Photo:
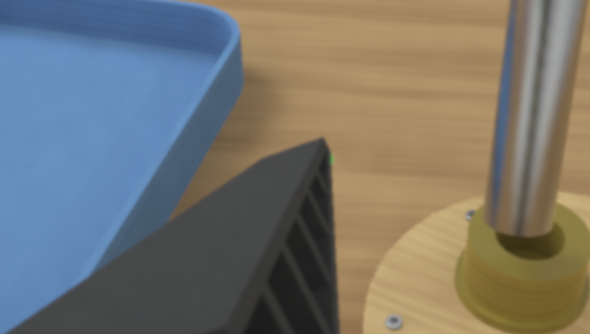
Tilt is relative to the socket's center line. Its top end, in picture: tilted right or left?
left
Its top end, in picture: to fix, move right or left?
right
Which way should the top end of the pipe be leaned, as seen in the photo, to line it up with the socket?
Right
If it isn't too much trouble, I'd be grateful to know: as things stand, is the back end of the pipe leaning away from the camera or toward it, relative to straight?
Away
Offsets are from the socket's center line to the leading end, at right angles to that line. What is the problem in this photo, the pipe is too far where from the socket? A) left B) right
A
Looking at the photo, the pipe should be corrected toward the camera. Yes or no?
No
